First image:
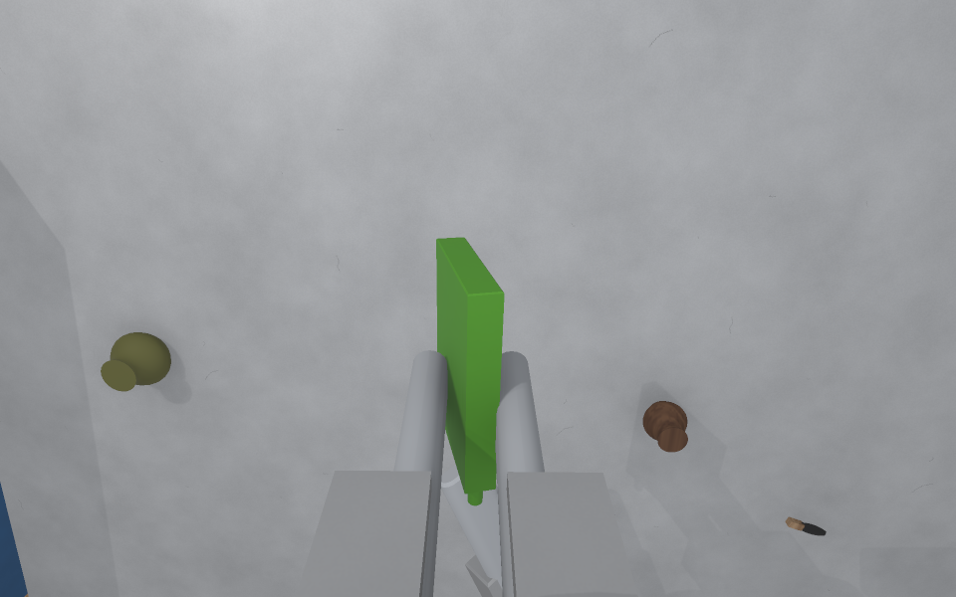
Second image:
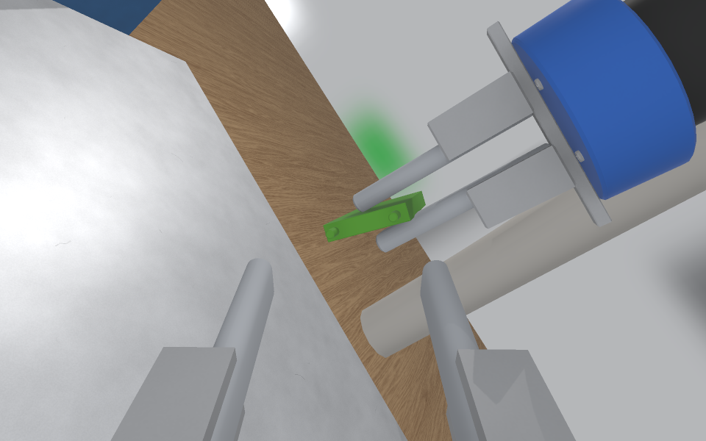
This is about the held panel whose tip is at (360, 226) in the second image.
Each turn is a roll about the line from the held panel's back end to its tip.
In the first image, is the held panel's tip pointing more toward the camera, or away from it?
away

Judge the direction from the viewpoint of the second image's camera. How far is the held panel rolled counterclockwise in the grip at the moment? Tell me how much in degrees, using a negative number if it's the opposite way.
-13

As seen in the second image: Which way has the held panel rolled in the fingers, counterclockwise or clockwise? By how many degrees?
clockwise, 13°

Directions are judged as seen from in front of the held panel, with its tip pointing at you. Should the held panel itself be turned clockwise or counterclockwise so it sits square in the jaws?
counterclockwise

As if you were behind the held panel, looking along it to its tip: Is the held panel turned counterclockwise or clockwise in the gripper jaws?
counterclockwise
